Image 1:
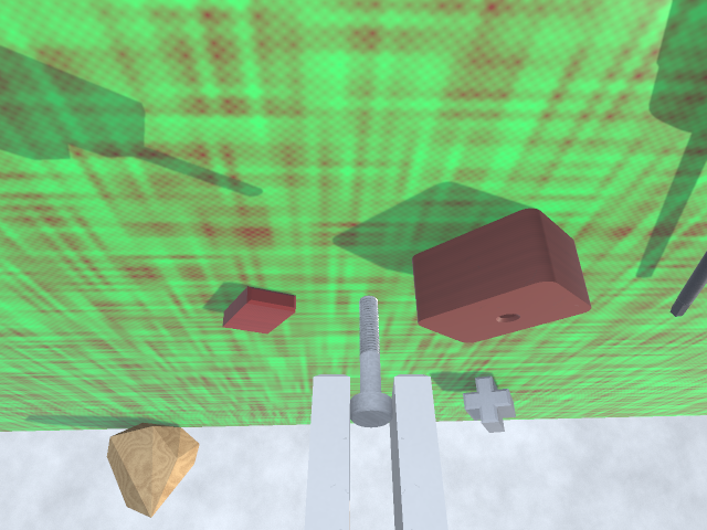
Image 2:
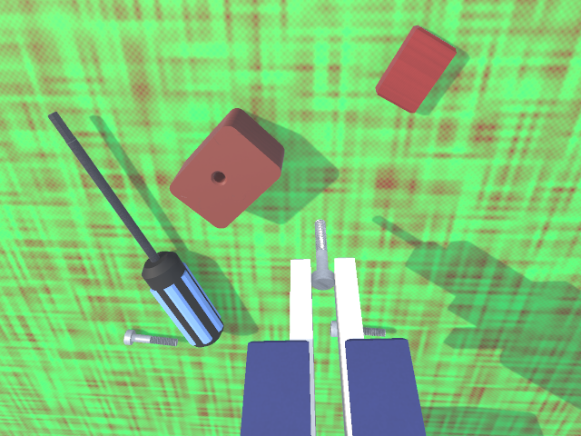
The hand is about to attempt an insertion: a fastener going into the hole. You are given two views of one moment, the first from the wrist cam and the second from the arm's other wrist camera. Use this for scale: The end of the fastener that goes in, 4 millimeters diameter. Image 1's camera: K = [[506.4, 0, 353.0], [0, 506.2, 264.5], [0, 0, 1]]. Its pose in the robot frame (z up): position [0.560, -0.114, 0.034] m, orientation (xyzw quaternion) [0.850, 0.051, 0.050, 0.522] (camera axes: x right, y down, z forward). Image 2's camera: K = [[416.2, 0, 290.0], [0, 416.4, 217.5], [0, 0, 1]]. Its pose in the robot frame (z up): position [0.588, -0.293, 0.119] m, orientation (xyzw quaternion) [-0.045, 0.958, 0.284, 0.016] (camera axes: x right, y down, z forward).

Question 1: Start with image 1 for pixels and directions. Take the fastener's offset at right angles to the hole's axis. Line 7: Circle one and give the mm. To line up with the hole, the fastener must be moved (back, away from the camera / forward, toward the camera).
Back, away from the camera, 24.6 mm
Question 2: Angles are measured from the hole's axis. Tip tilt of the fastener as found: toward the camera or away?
As found, the tip is tilted 15° away from the camera.
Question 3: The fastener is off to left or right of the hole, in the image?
Left
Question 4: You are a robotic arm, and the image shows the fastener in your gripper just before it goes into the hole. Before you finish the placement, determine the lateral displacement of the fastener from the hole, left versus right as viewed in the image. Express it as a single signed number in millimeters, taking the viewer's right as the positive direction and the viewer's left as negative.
-30.4 mm
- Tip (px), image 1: [368, 300]
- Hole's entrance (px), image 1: [508, 318]
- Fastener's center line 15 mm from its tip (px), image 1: [370, 363]
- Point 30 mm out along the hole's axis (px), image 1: [531, 447]
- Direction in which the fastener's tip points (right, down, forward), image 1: [0.00, -0.74, 0.67]
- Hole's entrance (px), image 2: [219, 178]
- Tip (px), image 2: [320, 222]
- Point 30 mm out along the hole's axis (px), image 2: [198, 226]
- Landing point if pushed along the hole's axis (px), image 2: [320, 219]
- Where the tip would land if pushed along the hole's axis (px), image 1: [368, 292]
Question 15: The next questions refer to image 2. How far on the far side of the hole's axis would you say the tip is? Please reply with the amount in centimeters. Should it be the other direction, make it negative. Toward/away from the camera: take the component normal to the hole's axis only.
0.89
